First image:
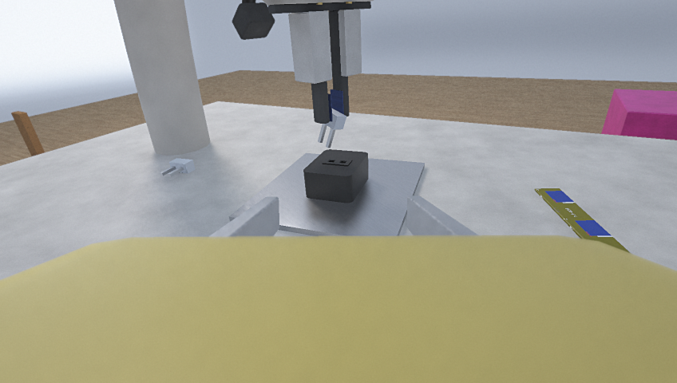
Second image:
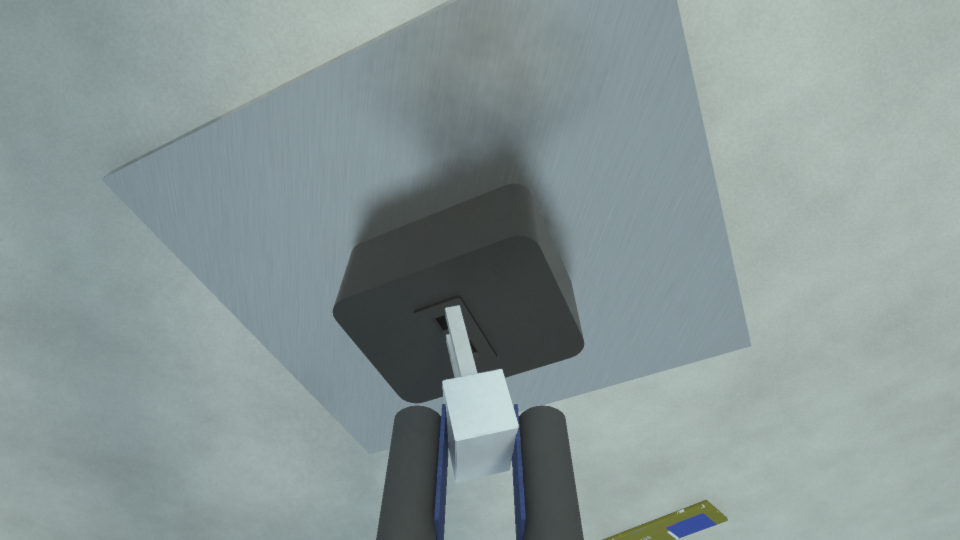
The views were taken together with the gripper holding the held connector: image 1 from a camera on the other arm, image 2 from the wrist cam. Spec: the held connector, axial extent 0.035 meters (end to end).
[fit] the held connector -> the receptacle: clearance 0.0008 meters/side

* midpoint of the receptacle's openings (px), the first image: (337, 161)
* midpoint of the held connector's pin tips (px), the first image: (323, 144)
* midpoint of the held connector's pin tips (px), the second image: (452, 324)
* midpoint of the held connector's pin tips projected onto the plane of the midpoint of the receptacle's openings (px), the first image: (324, 157)

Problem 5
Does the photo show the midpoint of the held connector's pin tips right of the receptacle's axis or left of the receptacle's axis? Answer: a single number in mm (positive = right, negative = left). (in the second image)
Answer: -1.2

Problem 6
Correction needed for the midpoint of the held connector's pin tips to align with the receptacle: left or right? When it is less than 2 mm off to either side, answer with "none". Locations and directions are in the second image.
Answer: none

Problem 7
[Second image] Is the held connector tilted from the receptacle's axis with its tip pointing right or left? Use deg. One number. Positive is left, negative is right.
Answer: +14

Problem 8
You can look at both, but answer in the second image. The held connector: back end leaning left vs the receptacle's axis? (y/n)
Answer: no
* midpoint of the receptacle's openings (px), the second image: (456, 337)

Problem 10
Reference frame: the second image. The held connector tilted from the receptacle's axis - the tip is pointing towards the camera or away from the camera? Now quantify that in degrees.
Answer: towards, 13°

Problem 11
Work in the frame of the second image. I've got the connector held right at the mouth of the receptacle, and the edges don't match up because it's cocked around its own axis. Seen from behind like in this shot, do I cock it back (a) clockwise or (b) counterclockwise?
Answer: b

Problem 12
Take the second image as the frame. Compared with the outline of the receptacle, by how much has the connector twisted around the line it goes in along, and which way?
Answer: Clockwise, 24°.
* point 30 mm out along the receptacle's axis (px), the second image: (452, 422)
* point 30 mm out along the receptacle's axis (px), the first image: (335, 131)
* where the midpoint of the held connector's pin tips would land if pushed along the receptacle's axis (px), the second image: (454, 290)

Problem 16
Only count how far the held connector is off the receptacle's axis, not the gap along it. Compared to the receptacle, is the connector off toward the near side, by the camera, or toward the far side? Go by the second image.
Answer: Toward the near side, 17.7 mm.

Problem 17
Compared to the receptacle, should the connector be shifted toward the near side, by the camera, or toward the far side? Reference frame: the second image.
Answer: Toward the far side, 17.7 mm.
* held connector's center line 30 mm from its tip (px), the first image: (331, 116)
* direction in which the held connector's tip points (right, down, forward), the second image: [-0.23, -0.76, 0.61]
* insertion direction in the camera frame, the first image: [0.05, 0.89, 0.45]
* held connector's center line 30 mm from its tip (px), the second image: (480, 436)
